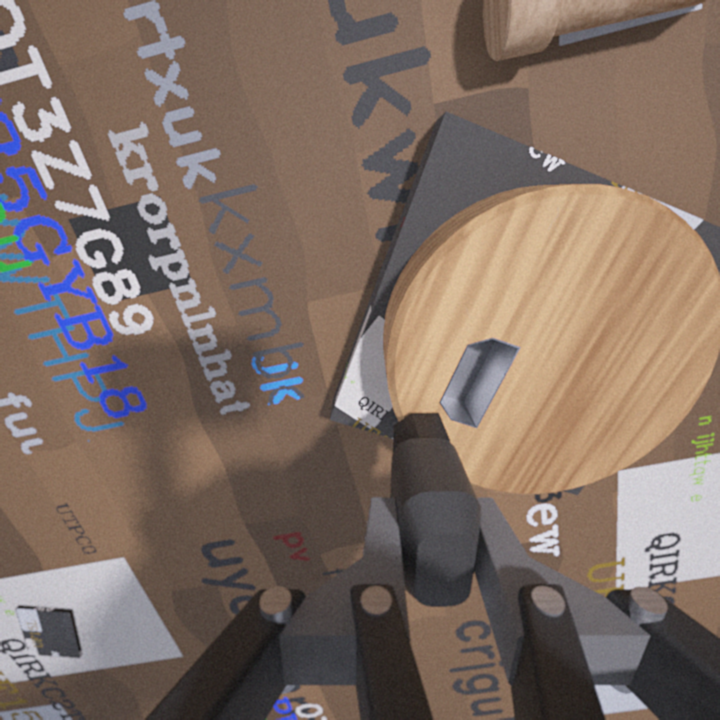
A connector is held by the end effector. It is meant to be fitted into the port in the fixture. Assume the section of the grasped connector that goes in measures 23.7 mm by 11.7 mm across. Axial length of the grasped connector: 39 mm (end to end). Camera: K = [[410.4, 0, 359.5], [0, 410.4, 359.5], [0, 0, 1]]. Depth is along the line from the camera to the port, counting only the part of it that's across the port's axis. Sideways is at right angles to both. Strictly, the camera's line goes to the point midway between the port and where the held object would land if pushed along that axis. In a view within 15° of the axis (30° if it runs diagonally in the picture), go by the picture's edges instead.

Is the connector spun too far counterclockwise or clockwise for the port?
Counterclockwise
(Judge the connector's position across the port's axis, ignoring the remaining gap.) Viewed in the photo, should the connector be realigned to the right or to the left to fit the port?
Right
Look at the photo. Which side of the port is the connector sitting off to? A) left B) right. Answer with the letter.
A
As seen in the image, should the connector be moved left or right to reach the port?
Right
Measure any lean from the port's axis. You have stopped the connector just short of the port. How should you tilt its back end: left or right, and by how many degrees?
Left, 2°
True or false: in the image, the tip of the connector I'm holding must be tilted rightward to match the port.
True
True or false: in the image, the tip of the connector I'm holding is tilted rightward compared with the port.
False
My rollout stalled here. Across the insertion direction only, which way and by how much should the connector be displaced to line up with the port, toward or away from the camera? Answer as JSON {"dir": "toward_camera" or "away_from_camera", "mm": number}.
{"dir": "toward_camera", "mm": 13.0}
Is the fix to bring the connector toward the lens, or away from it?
Toward the lens, 13.0 mm.
